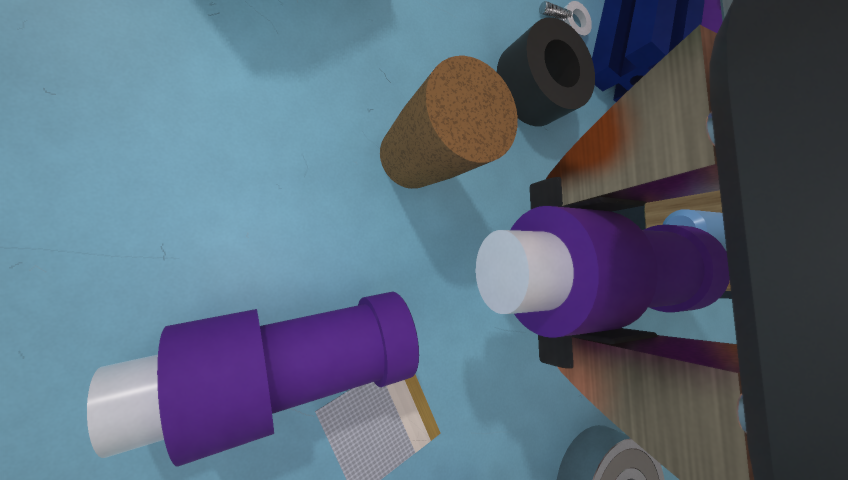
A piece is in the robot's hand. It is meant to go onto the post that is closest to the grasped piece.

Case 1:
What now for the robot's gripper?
Move the piece 11 mm up in the image and 1 mm away from the camera. Then guide it straight on.
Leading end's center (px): (680, 267)
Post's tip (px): (679, 230)
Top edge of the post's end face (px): (679, 215)
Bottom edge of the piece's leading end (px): (680, 309)
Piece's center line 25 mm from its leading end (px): (623, 268)
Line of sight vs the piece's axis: 28°
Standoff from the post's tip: 2 mm
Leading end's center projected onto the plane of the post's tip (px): (684, 267)
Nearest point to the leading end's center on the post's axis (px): (676, 229)
